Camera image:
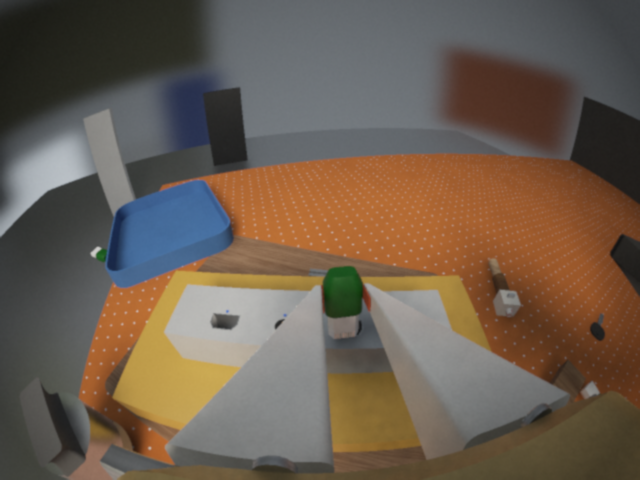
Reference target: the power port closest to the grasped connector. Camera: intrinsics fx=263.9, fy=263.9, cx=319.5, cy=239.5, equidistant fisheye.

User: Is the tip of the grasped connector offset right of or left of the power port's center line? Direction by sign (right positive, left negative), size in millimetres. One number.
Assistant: -2.0
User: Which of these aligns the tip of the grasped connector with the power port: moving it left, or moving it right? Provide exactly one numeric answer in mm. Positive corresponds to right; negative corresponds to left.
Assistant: +2.0
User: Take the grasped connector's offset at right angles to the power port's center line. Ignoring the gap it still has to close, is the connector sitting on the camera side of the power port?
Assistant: Yes
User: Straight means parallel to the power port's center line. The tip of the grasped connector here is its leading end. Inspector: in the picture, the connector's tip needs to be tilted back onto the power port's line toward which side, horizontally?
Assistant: Left
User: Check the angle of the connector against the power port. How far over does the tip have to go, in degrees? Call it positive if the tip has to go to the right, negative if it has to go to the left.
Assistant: -4°
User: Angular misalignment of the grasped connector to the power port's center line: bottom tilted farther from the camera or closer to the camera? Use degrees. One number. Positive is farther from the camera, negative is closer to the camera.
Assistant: -10
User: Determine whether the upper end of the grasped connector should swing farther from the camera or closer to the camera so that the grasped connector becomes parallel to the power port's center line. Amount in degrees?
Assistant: closer, 10°
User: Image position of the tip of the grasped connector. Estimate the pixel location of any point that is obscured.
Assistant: (343,331)
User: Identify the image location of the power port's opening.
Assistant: (347,327)
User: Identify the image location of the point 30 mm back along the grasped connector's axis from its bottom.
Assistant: (342,286)
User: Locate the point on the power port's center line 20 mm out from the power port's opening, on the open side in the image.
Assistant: (350,305)
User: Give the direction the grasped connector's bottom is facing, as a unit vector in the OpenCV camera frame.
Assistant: [0.06, 0.90, 0.43]
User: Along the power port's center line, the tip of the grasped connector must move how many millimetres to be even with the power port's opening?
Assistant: 3.3 mm
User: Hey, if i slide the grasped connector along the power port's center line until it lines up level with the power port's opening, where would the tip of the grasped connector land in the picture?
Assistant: (342,335)
